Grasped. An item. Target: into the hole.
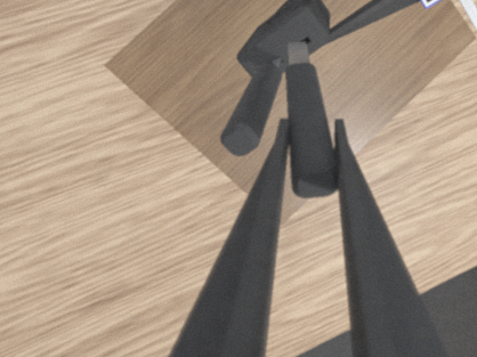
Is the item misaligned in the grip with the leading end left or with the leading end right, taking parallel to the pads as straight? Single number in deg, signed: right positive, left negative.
-5
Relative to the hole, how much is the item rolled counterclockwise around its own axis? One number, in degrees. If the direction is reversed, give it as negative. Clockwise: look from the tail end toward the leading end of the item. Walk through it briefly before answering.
Across its leading end, its midline runs from (288, 43) to (305, 42)
Matched to the hole, that would run from (290, 48) to (303, 38)
So it's rolled about 34° clockwise
=> -34
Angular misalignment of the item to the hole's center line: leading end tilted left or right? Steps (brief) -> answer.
Leading end at (296, 43)
50 mm back along its center line: (302, 84)
If it were straight, that would be at (286, 76)
The difference has a component of 18.0 px right
At about 2.32 px/mm, that's 18.0 / 2.32 = 7.8 mm
Its tail end leans asin(7.8 / 50) = 9° that way, so its leading end points left
=> left
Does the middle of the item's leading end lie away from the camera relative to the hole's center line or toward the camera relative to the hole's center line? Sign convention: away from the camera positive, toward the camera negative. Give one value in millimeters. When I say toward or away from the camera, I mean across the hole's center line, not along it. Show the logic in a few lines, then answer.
Leading end at (296, 43), hole at (301, 44)
Gap along the axis ≈ 13.4 mm
Pushed straight in, it lands at (298, 36)
Its miss has a component of 6.8 px toward the camera
Scale that way ≈ 1.65 px/mm
Offset = 6.8 / 1.65 = 4.1 mm
=> -4.1
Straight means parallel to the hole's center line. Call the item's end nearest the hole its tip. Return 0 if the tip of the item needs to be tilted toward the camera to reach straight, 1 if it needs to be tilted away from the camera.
1
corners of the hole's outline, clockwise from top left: (292, 47), (307, 36), (310, 41), (295, 52)
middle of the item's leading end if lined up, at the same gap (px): (299, 51)
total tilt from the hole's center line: 9°
